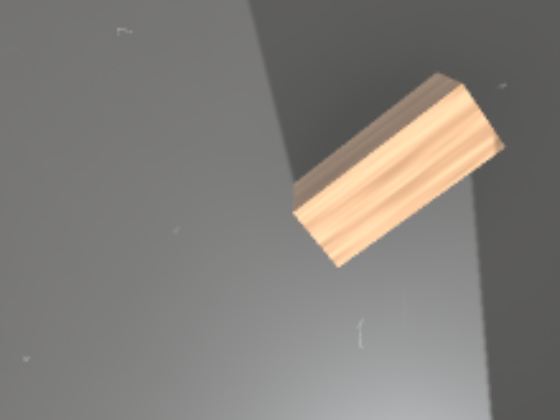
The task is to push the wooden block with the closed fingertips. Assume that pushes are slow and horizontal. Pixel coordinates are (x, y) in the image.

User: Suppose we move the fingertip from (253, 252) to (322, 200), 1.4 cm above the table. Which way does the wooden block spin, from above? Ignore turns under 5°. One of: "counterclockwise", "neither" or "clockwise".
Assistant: neither
